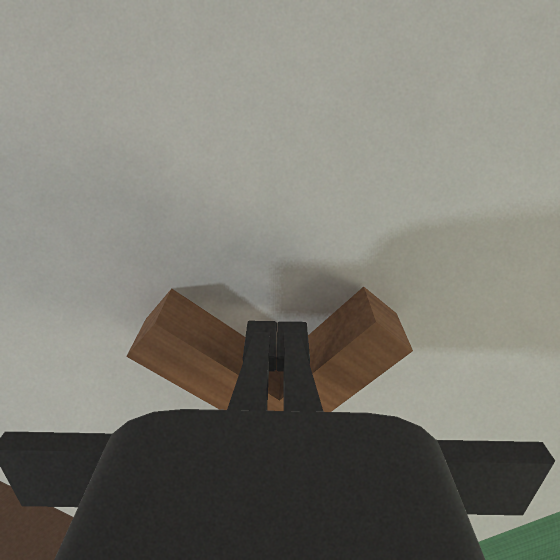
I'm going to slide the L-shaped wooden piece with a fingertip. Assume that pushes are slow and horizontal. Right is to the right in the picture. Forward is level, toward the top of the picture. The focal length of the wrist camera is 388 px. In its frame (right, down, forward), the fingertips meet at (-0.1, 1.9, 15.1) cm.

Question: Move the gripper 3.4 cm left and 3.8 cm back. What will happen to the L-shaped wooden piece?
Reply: It slides, and turns counterclockwise by about 40° (seen from above).

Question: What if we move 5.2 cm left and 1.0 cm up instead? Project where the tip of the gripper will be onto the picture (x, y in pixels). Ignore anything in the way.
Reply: (136, 343)
